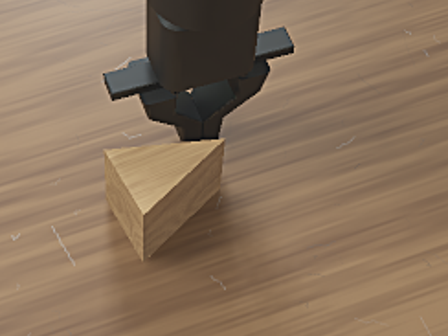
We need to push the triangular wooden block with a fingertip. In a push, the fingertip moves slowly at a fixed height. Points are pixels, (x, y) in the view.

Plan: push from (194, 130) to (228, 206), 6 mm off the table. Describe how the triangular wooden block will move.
It slides, and turns clockwise by about 55° (seen from above).
